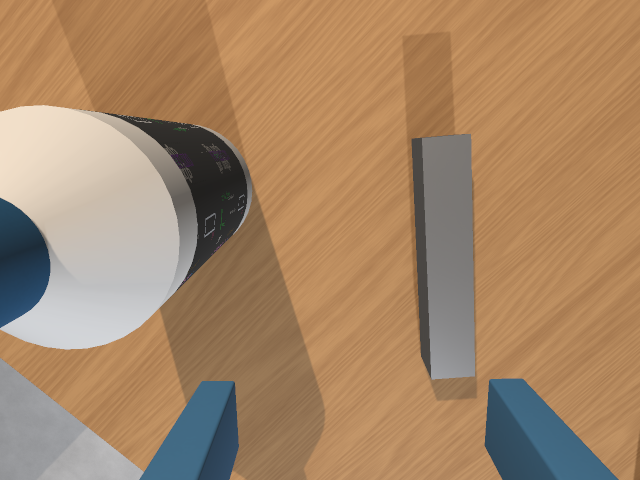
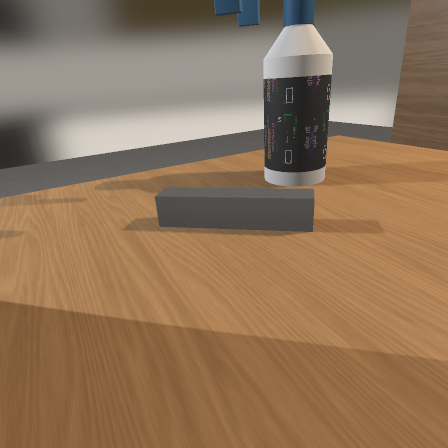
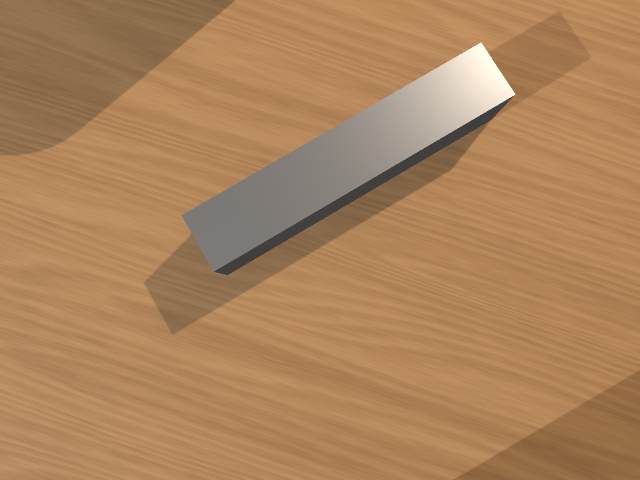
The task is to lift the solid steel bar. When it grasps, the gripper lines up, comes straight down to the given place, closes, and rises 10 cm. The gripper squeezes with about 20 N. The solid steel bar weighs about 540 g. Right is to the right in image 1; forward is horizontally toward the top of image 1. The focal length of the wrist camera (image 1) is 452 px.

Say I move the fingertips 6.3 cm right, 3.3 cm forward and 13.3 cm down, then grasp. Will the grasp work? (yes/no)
yes

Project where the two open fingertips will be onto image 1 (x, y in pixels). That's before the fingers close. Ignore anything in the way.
(412, 197) and (526, 195)

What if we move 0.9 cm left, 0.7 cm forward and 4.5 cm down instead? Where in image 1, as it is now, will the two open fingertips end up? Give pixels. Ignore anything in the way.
(236, 311) and (412, 310)

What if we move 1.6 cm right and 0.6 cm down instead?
(308, 400) and (544, 398)
